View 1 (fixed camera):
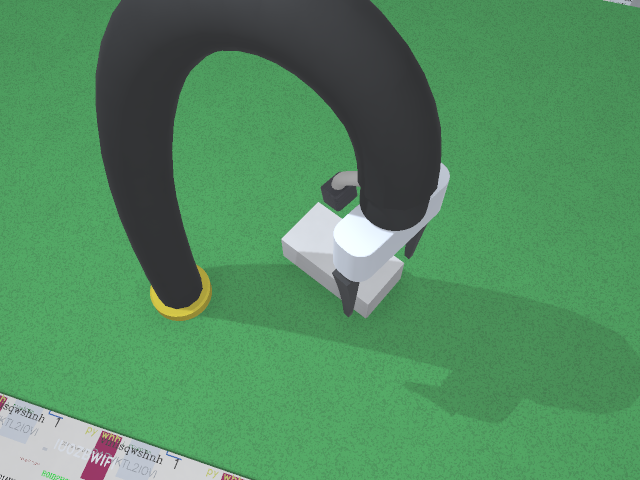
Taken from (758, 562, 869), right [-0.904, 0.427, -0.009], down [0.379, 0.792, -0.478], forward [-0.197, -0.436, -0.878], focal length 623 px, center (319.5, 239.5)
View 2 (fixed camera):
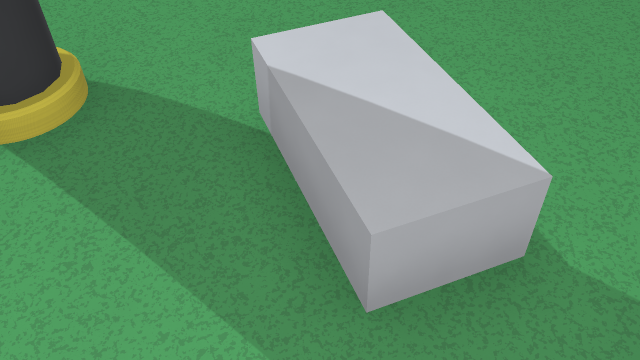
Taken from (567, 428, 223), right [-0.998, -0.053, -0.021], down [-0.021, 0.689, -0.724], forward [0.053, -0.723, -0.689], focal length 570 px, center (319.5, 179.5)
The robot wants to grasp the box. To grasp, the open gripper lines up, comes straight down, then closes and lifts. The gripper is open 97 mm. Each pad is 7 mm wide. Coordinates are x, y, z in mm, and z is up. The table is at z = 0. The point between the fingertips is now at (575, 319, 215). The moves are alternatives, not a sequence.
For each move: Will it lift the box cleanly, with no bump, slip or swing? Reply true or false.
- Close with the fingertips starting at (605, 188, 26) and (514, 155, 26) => true
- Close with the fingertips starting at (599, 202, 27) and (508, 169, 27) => true
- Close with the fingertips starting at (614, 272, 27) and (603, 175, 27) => false
